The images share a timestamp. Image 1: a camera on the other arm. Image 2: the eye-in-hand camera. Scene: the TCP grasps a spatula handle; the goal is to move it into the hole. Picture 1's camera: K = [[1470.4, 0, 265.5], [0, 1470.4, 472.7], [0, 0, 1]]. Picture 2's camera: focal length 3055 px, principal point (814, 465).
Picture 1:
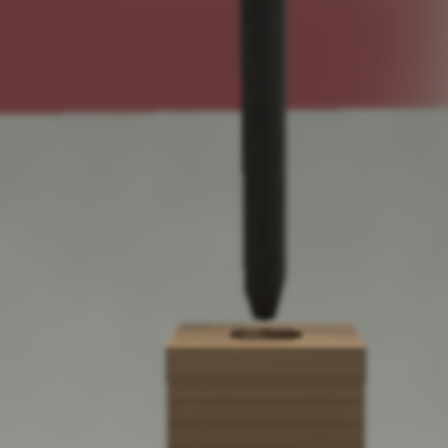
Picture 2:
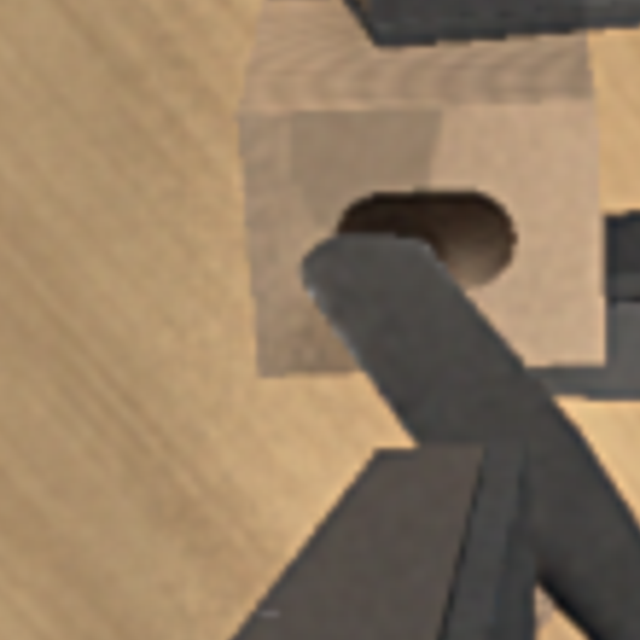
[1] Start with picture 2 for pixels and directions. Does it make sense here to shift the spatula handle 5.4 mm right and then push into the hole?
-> Not yet. Tilt the spatula handle's tail end 15 degrees left, pivoting on its leading end. Turn it 6 degrees counterclockwise, as seen from its tail end. Then make that move, and guide it straight in.
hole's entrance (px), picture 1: (266, 334)
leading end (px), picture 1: (265, 312)
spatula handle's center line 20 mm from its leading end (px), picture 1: (264, 147)
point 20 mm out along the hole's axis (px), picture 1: (266, 159)
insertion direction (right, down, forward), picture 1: [0.00, 0.98, 0.20]
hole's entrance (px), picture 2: (425, 241)
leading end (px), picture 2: (355, 252)
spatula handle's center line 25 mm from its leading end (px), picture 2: (439, 362)
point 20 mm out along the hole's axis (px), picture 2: (422, 329)
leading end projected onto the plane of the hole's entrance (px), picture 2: (356, 244)
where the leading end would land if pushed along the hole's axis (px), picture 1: (265, 329)
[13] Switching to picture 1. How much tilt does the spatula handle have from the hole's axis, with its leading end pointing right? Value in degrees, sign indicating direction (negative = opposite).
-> 0
